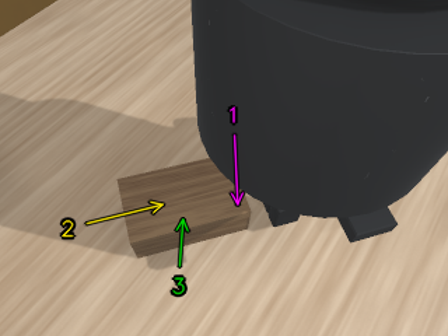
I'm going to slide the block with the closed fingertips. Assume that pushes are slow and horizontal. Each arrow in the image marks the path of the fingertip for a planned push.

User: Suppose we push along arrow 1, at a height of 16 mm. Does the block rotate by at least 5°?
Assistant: Yes
